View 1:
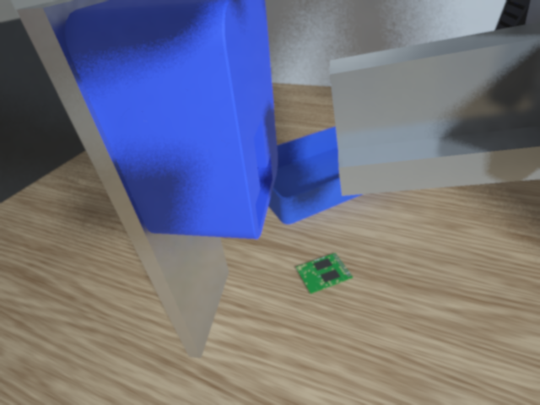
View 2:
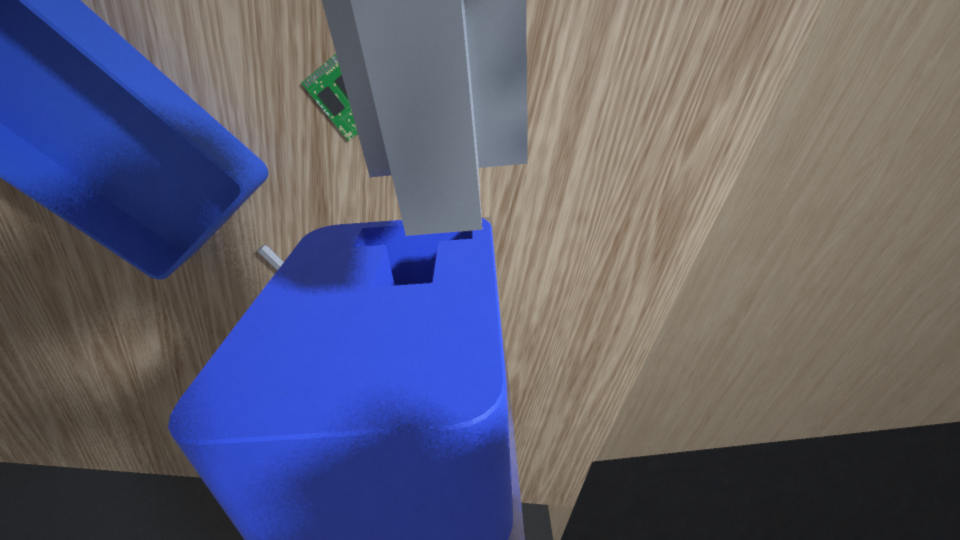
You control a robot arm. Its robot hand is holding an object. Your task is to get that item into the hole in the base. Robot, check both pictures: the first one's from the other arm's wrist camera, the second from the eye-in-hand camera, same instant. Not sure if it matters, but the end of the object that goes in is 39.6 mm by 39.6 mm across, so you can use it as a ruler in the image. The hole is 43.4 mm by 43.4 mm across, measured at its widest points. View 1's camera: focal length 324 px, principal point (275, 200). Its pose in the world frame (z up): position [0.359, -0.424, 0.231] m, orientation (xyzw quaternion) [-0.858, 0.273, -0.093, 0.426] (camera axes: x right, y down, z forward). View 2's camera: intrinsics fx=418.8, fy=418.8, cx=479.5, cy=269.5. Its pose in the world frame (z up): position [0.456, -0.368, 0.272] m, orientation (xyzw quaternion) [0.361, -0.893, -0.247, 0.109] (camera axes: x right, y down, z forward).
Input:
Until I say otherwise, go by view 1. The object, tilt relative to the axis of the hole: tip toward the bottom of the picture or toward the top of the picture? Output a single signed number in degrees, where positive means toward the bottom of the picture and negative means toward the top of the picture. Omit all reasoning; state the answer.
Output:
7

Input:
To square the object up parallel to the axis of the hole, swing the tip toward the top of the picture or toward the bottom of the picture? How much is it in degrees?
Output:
up, 7 degrees

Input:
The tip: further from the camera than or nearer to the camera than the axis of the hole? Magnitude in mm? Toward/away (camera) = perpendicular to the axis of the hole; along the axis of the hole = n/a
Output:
nearer, 33 mm

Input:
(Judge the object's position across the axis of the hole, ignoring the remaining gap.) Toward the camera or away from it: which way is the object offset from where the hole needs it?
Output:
Toward

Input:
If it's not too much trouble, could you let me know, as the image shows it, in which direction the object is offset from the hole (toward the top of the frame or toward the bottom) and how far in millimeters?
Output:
Toward the top of the frame, 20 mm

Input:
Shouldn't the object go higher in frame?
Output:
No

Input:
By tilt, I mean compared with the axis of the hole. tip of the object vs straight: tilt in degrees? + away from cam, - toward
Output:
+3°

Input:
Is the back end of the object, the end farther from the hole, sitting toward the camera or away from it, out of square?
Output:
Toward the camera
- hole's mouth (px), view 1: (262, 168)
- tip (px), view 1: (335, 121)
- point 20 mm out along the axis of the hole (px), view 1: (302, 168)
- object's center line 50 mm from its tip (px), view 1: (486, 100)
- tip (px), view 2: (447, 185)
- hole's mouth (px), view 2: (410, 250)
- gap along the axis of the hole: 35 mm
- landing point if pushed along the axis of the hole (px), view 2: (461, 304)
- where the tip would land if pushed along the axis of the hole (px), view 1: (245, 121)

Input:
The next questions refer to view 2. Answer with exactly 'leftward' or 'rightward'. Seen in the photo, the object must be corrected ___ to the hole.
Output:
leftward

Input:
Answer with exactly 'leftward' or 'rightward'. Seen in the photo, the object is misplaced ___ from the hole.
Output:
rightward

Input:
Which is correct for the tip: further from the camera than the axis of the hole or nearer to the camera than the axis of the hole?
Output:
nearer
